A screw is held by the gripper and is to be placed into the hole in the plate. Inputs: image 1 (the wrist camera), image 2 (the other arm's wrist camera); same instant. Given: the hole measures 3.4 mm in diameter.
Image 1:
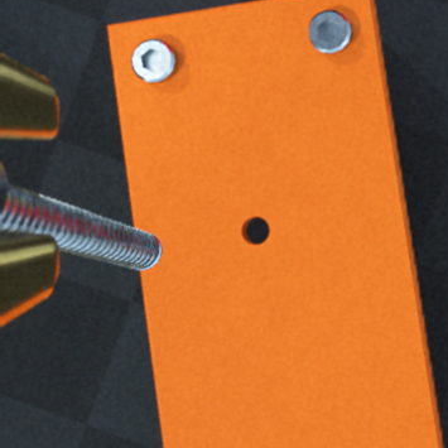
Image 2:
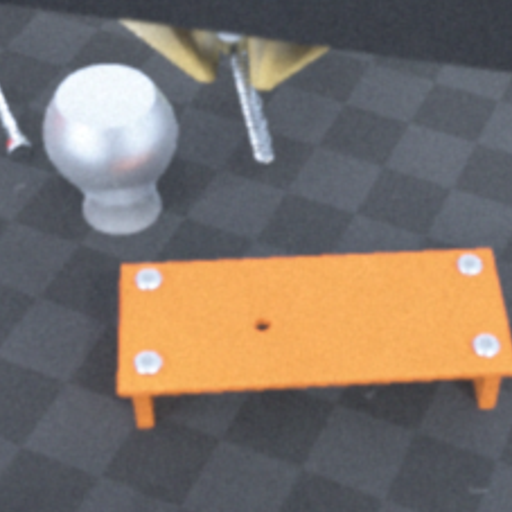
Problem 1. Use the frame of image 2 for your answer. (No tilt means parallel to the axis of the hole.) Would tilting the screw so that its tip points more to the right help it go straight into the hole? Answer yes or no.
no
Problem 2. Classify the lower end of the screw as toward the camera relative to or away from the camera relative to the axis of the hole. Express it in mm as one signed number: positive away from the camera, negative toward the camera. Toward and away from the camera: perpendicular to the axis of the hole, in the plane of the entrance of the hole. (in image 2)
+3
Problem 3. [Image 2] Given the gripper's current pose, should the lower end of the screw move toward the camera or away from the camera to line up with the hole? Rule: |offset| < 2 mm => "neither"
Toward
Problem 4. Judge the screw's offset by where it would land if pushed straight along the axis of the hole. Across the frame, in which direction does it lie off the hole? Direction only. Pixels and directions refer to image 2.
right
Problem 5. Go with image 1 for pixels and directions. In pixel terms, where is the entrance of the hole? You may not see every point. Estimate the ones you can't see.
(255, 230)
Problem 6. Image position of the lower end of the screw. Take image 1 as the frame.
(144, 251)
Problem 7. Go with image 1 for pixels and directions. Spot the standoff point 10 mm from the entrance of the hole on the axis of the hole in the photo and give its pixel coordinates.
(227, 232)
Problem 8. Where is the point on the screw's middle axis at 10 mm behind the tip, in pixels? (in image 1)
(81, 232)
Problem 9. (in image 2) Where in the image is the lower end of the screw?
(265, 156)
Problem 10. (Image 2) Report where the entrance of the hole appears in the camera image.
(262, 324)
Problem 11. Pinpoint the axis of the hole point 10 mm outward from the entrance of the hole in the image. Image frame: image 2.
(261, 290)
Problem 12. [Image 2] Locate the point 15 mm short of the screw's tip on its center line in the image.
(247, 87)
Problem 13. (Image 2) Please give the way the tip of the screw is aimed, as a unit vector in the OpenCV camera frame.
[0.12, 0.60, 0.79]
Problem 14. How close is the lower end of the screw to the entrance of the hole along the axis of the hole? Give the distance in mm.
40 mm
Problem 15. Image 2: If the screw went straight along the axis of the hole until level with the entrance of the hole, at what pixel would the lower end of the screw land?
(269, 311)
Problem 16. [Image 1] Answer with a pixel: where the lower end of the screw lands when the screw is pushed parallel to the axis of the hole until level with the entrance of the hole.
(284, 239)
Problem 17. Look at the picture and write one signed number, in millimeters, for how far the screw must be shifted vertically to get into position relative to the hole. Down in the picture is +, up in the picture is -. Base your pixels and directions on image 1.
-1 mm
